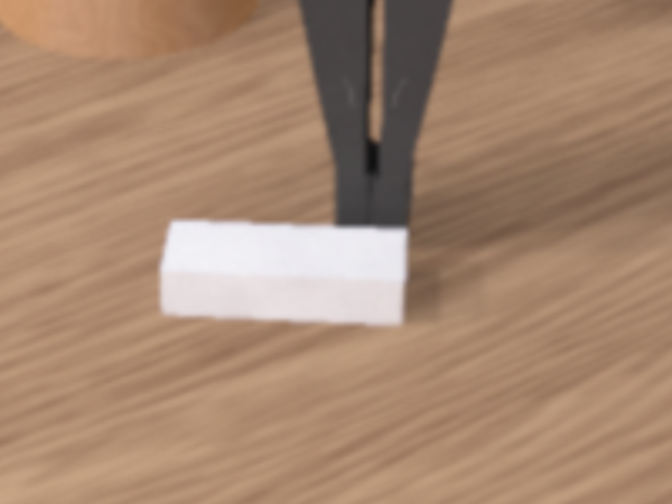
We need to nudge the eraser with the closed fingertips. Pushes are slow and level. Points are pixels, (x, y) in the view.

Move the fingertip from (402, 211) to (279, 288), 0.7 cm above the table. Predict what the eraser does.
It slides, and turns clockwise by about 35° (seen from above).
